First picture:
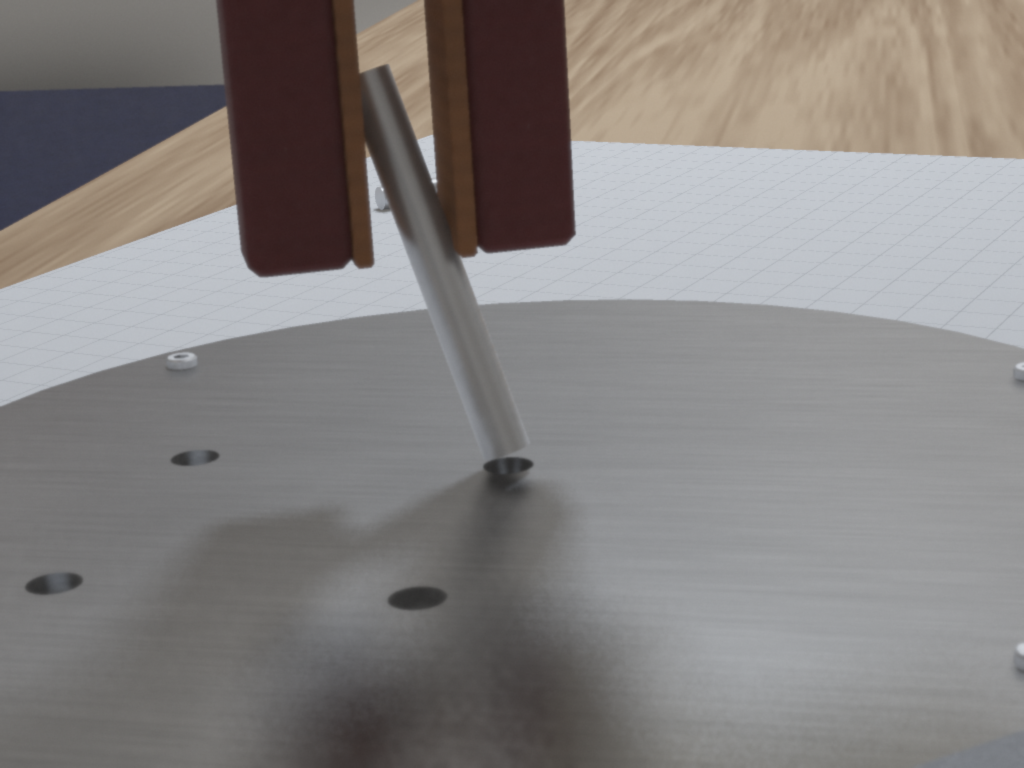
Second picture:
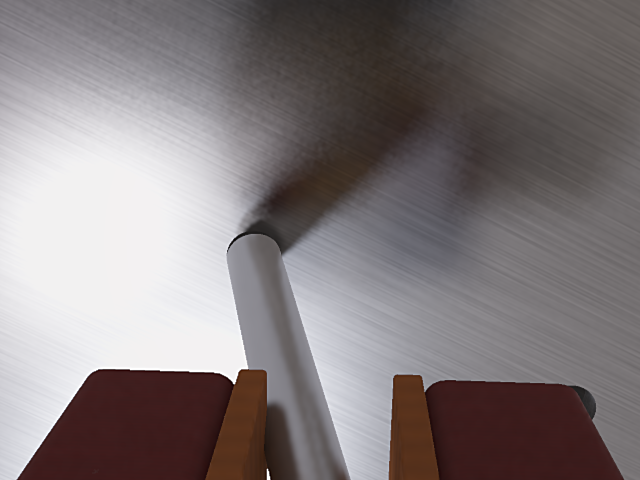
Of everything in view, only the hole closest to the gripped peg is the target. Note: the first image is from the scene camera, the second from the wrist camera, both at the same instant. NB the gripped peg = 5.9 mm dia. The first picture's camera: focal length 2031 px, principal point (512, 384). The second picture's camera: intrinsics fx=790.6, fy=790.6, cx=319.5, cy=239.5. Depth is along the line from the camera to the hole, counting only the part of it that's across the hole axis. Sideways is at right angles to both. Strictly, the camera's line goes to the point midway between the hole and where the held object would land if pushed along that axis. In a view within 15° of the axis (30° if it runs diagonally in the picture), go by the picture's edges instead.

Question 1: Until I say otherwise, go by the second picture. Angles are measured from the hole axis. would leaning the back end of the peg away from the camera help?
no
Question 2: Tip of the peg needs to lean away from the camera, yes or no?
Yes
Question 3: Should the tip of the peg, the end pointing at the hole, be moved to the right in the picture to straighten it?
Yes
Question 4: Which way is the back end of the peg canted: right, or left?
It's canted right.
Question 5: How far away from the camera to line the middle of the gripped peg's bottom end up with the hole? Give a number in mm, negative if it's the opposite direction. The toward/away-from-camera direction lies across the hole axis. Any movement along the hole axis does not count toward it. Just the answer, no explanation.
1
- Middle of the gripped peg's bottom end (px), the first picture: (506, 451)
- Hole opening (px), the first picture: (508, 465)
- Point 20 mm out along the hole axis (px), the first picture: (498, 305)
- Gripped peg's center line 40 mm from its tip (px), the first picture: (389, 136)
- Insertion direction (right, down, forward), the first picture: [0.06, 0.95, 0.29]
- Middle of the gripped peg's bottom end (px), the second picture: (253, 257)
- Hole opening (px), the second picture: (254, 257)
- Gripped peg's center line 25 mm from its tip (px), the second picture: (294, 420)
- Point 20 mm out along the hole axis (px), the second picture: (225, 332)
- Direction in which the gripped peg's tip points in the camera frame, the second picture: [-0.20, -0.51, 0.83]
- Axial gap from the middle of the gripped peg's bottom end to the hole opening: 2 mm
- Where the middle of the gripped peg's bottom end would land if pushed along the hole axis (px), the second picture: (255, 251)
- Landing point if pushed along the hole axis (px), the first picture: (507, 467)
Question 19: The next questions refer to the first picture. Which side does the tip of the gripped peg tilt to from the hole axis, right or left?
Right
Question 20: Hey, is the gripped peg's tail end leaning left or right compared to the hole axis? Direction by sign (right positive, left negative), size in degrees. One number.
-16.8
